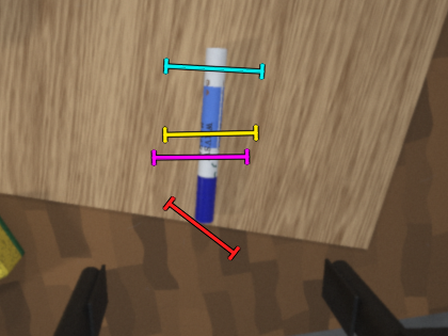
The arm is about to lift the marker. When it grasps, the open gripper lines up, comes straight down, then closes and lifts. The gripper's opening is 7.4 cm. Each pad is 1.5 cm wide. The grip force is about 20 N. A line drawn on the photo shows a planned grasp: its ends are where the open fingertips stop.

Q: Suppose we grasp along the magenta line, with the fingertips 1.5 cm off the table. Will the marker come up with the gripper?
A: No.
